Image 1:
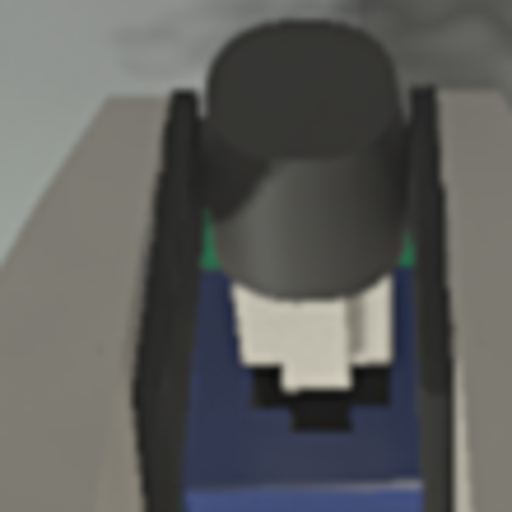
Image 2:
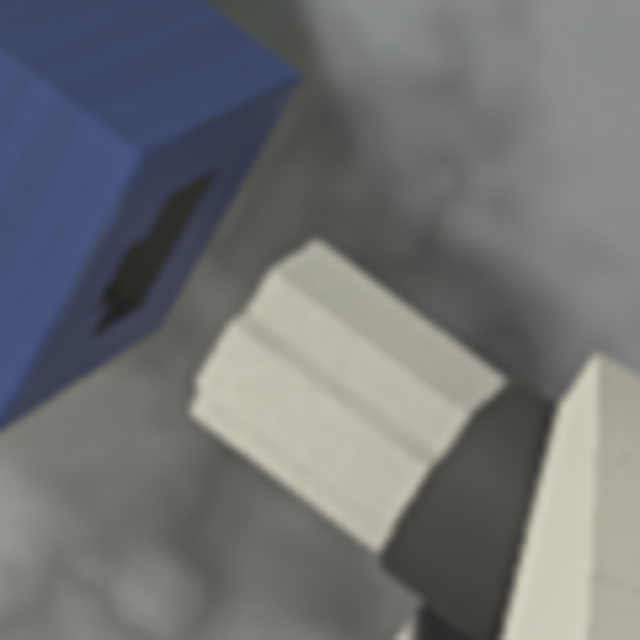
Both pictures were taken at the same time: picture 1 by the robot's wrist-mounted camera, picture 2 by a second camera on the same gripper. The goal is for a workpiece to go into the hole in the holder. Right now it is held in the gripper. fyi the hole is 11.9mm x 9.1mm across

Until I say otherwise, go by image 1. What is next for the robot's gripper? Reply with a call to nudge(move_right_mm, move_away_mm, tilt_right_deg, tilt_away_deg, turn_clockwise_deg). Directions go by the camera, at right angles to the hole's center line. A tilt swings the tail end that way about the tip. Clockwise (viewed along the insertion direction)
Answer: nudge(0.1, 0.0, 0, 0, 0)
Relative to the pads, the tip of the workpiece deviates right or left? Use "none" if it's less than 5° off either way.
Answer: none
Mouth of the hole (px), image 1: (320, 372)
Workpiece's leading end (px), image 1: (317, 328)
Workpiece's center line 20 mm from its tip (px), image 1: (308, 193)
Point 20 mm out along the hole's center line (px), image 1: (312, 247)
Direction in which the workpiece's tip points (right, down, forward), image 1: [0.01, 0.58, 0.82]
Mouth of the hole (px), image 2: (154, 253)
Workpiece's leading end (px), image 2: (251, 324)
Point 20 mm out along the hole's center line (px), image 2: (411, 444)
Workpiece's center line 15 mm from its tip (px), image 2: (444, 468)
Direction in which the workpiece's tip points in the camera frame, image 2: [-0.80, -0.60, 0.00]
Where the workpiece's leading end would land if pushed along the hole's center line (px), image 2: (154, 252)
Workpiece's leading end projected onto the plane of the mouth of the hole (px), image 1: (319, 372)
